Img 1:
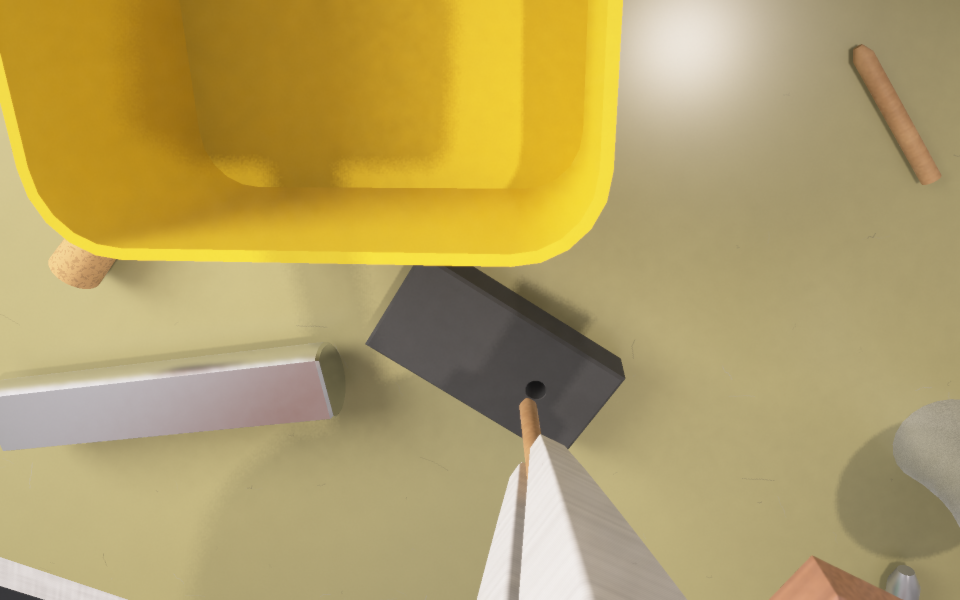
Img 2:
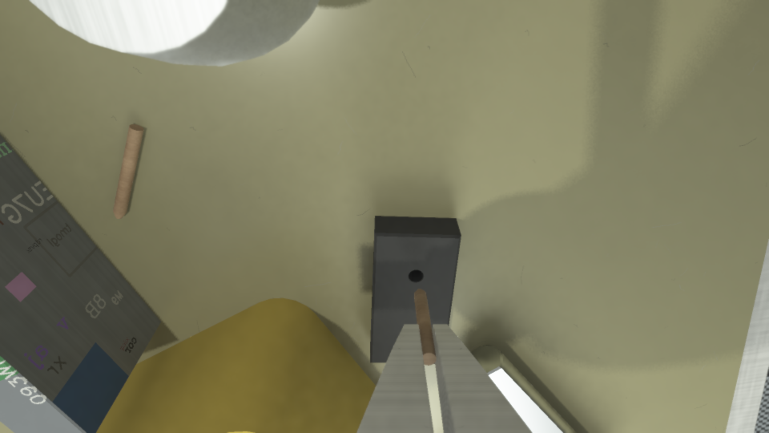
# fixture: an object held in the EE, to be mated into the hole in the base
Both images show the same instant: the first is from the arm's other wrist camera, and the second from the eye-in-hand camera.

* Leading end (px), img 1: [527, 401]
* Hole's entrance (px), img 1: [535, 390]
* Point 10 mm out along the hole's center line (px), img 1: [535, 406]
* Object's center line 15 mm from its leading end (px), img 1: [531, 430]
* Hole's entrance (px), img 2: [416, 276]
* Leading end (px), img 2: [419, 291]
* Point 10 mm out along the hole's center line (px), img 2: [417, 290]
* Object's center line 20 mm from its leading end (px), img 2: [423, 319]
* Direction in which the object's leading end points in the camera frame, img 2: [0.00, -0.38, 0.92]
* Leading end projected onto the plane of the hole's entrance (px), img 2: [418, 280]
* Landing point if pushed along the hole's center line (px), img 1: [528, 389]
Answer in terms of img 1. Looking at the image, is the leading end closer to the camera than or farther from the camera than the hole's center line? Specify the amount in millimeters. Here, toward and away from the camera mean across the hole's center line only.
0.1 mm closer
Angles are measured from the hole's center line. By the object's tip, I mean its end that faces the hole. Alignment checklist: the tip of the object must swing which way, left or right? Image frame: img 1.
right
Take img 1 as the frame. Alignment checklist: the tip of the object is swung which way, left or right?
left
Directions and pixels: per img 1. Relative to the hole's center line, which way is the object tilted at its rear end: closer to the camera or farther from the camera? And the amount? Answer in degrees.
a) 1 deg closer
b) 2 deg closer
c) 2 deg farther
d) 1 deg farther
c
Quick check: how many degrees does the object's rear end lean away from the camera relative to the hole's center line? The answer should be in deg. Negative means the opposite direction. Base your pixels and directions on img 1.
+2
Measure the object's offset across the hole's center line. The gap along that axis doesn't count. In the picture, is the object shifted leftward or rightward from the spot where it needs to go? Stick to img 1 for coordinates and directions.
It's shifted leftward.
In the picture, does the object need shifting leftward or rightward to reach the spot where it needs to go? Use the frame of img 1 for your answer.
It needs shifting rightward.
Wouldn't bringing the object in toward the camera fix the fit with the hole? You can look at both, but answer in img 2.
Yes
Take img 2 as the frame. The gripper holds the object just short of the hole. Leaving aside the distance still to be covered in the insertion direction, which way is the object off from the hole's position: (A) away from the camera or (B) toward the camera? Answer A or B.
A
